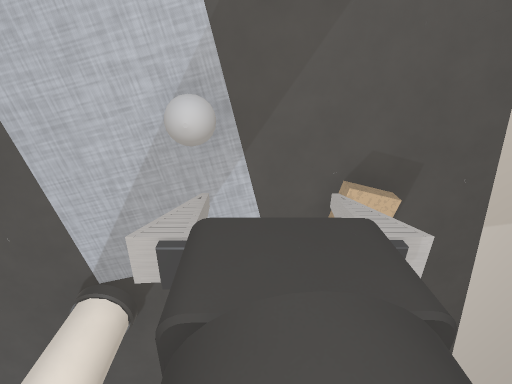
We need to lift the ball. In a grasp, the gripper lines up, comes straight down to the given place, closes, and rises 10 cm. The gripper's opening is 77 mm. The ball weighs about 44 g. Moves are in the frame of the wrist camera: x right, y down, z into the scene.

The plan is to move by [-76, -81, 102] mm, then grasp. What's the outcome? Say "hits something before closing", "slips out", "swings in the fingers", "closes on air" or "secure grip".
secure grip

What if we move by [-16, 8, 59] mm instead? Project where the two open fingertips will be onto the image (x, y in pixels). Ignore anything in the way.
[201, 207] and [292, 207]

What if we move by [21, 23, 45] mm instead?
[245, 227] and [342, 227]
